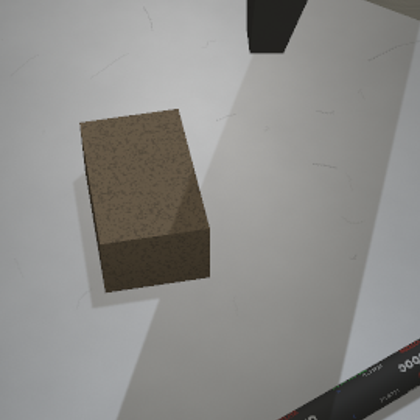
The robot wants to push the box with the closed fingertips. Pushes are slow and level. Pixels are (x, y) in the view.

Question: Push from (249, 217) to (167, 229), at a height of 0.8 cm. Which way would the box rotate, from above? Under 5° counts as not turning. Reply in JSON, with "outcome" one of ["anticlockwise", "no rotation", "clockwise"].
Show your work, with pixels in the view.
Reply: In the view, it goes mostly left.
The center of mass is at (143, 197). Projected to the push's height, it's at (143, 210).
The push's line passes below the center of mass.
Pushing left, below the center of mass, turns it clockwise.
Answer: {"outcome": "clockwise"}
